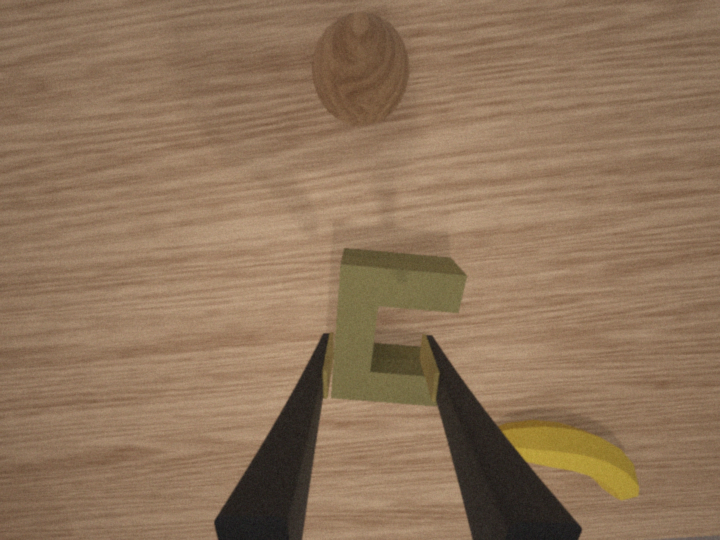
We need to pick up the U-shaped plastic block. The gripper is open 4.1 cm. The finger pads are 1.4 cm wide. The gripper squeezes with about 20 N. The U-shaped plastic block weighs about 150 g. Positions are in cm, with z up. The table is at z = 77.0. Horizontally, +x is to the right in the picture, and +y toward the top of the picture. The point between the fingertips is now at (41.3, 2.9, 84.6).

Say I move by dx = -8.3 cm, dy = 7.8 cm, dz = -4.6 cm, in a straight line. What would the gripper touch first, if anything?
Nothing
